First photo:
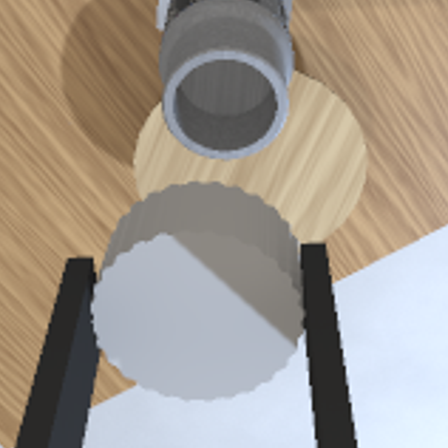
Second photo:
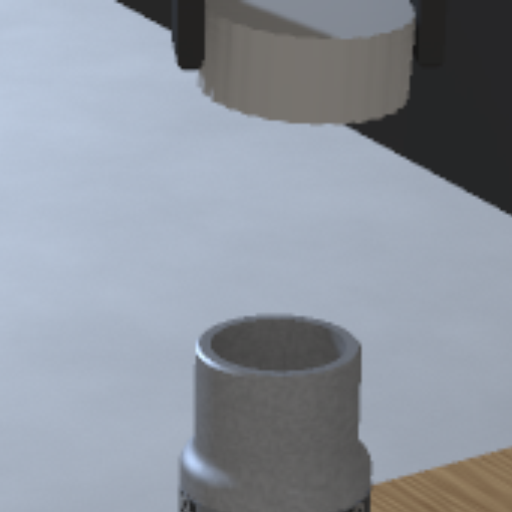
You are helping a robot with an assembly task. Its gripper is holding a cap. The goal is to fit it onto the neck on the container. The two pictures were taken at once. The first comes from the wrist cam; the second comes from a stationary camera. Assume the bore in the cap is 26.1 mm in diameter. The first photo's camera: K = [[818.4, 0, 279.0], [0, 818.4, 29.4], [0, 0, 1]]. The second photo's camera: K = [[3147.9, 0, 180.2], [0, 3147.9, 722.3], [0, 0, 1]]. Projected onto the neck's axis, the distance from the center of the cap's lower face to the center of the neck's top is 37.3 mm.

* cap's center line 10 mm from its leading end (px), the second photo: (307, 22)
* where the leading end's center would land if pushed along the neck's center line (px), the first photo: (211, 144)
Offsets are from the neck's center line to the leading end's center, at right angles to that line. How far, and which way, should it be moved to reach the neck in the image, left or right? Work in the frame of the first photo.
3 mm right
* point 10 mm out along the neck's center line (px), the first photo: (224, 131)
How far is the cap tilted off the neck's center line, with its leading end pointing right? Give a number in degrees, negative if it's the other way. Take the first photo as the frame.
+3
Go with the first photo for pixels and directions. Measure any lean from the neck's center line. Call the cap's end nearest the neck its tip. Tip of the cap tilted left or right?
Right
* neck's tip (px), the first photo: (225, 106)
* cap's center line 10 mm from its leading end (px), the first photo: (198, 307)
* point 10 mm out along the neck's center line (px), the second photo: (280, 282)
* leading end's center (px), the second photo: (302, 88)
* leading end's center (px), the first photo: (204, 264)
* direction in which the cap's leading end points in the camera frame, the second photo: [-0.06, 0.86, 0.51]
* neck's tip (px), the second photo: (278, 344)
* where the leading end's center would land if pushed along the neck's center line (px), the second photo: (295, 323)
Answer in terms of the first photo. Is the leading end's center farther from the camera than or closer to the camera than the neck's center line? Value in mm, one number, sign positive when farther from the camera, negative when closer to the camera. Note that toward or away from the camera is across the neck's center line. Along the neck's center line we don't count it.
+9
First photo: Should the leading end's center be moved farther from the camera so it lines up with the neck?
no
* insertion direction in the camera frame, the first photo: [-0.05, -0.39, 0.92]
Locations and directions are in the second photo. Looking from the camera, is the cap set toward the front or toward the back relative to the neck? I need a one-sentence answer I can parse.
It is set toward the back.
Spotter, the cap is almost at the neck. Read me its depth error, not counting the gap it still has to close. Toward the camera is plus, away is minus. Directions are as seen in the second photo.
-9 mm
